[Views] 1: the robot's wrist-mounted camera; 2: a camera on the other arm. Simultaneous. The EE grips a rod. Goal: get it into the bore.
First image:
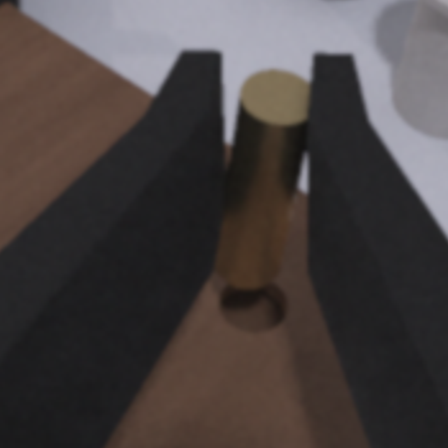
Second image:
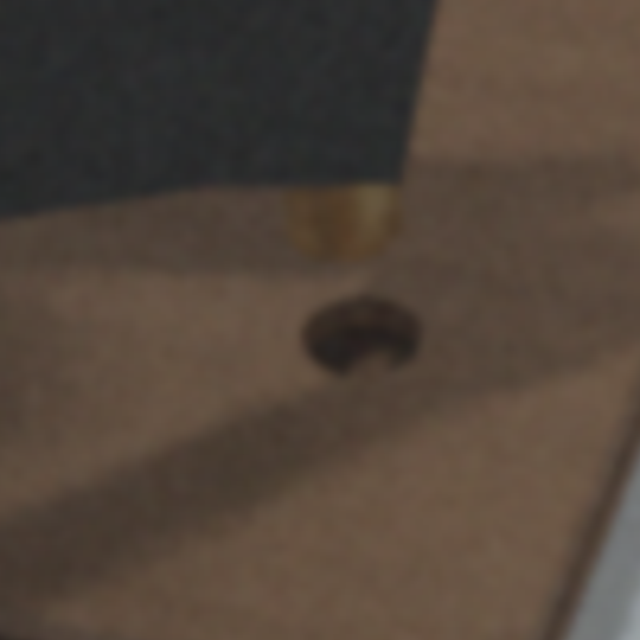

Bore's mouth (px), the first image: (253, 303)
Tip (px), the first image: (247, 261)
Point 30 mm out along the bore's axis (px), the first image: (283, 160)
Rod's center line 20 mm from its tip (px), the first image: (266, 161)
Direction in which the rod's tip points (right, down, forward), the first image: [-0.20, 0.71, 0.68]
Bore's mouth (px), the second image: (361, 336)
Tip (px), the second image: (343, 223)
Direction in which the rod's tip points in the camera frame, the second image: [0.05, 0.73, 0.68]
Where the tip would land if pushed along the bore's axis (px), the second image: (348, 321)
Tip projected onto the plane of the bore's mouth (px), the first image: (238, 305)

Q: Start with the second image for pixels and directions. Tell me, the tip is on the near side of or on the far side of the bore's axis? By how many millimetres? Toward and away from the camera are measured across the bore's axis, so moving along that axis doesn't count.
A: Far side, 1.9 mm

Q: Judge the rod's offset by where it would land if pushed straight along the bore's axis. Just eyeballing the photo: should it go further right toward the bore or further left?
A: It should go further right.

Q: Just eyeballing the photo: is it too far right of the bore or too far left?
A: It's too far left.

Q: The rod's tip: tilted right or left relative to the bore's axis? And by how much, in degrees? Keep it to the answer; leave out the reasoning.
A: 0°
